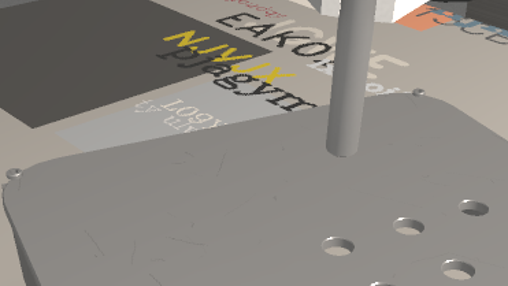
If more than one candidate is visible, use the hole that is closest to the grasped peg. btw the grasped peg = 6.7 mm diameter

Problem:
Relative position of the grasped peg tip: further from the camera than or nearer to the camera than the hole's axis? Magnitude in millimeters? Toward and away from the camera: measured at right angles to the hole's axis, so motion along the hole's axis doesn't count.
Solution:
nearer, 2.4 mm
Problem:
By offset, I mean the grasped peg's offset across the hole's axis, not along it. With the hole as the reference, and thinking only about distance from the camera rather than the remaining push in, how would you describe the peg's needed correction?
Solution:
Further from the camera
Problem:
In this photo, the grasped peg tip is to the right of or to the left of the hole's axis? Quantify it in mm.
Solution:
left, 0.6 mm
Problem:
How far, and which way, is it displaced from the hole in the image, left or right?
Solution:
0.6 mm left
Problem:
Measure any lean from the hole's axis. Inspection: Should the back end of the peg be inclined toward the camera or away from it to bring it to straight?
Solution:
The back end should be inclined 8° away from the camera.
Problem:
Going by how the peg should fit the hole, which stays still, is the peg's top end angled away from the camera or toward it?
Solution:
The top end is angled 8 degrees toward the camera.
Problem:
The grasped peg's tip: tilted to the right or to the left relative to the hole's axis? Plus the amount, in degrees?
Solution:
left, 3°
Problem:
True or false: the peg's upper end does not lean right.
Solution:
false
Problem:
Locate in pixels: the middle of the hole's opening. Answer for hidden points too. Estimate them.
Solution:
[337, 246]
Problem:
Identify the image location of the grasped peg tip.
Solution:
[341, 148]
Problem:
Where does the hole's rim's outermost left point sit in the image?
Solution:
[322, 245]
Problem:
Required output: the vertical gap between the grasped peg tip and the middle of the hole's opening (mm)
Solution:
26.2 mm
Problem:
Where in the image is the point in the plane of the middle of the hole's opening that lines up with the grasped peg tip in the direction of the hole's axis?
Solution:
[334, 251]
